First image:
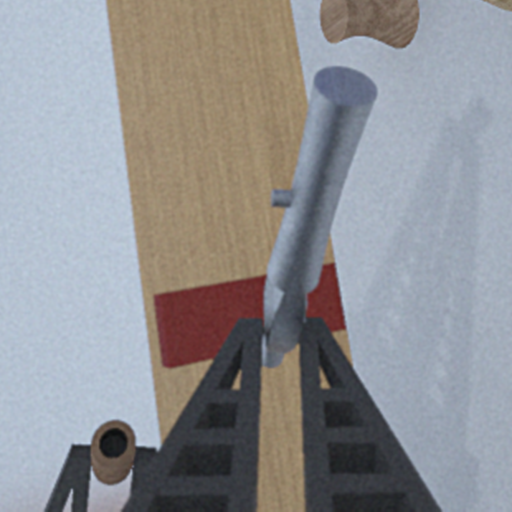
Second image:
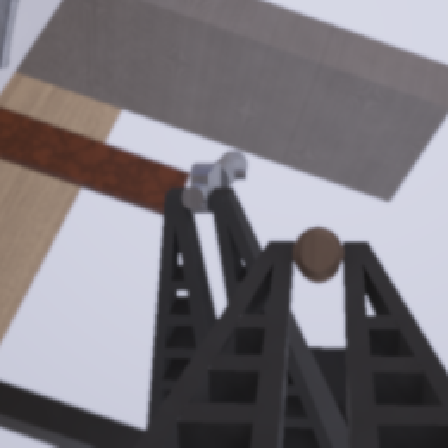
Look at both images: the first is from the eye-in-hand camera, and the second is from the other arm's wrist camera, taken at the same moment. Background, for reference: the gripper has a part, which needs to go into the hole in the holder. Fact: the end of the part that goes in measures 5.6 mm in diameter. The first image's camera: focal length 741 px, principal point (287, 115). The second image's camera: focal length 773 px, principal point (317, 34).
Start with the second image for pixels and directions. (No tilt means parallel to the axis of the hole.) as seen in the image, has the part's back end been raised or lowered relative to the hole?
it's been raised.
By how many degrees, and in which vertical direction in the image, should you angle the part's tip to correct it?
16° up
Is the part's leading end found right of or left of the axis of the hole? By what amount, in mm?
29.5 mm left
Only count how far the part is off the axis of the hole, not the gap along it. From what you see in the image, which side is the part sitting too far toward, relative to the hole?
The left
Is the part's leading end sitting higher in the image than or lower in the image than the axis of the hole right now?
higher
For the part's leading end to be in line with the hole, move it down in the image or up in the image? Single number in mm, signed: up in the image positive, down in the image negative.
-14.8
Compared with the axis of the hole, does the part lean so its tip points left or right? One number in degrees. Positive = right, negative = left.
-1
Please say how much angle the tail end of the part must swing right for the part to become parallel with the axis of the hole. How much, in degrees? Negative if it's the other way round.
-1
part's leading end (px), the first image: (269, 356)
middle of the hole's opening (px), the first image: (113, 443)
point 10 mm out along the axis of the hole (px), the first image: (114, 432)
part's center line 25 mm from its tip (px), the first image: (291, 280)
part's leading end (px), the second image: (193, 198)
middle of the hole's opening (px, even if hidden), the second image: (318, 260)
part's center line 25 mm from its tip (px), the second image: (210, 183)
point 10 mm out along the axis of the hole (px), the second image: (318, 262)
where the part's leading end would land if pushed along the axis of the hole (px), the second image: (181, 188)
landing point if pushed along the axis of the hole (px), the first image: (256, 378)
